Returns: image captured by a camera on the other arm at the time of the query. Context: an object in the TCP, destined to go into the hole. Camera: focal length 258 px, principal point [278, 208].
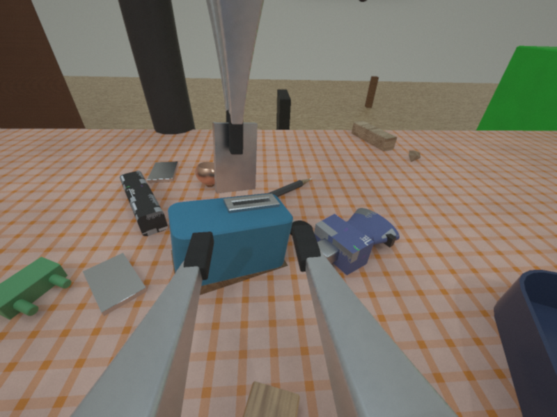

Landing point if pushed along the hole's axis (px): [235, 200]
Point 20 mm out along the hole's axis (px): [254, 178]
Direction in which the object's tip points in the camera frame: [-0.06, 0.91, 0.42]
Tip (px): [235, 190]

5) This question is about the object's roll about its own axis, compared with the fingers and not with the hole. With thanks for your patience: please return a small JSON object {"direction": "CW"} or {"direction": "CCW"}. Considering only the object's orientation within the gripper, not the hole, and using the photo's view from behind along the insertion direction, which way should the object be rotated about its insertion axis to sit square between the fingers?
{"direction": "CW"}

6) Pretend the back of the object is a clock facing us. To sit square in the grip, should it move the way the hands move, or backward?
It should move the way the hands move, 10°.
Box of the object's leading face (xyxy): [215, 187, 255, 193]
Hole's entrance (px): [252, 201]
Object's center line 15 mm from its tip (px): [235, 171]

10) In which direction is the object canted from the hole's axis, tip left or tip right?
Right

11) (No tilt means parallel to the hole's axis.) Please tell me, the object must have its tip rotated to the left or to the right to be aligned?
To the left.

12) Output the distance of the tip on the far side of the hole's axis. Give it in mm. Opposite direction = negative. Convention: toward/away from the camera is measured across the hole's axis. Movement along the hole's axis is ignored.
-1.5

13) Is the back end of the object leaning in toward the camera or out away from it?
away

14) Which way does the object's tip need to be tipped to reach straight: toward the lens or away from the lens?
Away from the lens, by 9°.

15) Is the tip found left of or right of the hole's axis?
Left

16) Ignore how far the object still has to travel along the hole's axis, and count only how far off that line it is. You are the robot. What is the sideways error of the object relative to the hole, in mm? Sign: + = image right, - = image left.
-13.0 mm
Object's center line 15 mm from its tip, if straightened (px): [236, 172]
